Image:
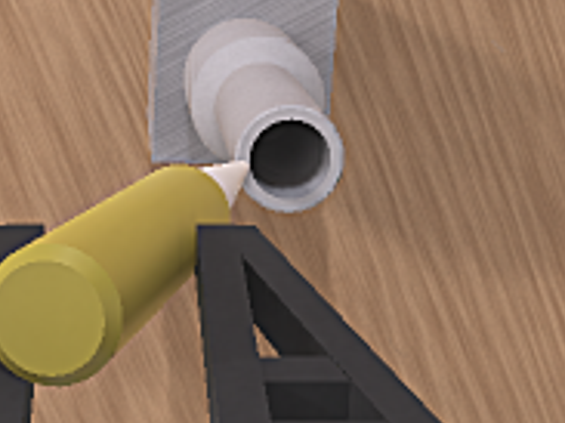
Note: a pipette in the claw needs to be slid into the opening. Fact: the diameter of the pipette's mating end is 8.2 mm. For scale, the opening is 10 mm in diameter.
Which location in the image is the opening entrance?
(290, 159)

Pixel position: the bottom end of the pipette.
(242, 167)

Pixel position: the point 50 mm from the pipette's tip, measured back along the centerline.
(159, 231)

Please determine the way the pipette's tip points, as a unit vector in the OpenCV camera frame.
[0.23, -0.13, 0.97]

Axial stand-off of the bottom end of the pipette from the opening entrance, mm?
Unclear when looking along the axis: roughly 0 to 8 mm. A look from the side would settle it.

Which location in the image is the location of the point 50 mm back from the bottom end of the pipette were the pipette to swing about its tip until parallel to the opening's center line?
(286, 277)

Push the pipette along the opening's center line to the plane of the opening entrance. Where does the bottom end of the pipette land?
(241, 166)

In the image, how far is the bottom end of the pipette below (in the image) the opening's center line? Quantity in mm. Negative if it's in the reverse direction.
0.9

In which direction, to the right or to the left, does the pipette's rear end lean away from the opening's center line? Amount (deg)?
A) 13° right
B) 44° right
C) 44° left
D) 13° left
D

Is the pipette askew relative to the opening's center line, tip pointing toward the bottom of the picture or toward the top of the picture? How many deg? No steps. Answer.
Down, 4°

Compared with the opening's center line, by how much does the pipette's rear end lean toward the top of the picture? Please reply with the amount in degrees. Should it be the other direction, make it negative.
4

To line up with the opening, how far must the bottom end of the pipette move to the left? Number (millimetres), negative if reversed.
-5.9

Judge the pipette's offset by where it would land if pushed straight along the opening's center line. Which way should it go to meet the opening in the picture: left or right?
Right
